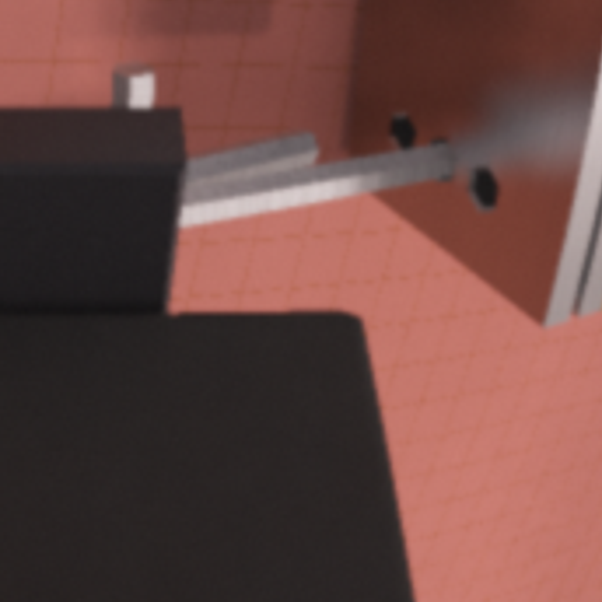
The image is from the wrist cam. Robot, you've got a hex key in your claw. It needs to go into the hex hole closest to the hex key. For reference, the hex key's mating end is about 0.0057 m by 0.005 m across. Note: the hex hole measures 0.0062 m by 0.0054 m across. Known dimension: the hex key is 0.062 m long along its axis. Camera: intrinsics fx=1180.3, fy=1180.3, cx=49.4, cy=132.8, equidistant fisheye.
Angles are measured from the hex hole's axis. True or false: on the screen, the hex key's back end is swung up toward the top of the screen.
False

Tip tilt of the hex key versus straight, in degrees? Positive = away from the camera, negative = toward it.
+5°

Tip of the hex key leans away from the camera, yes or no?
Yes
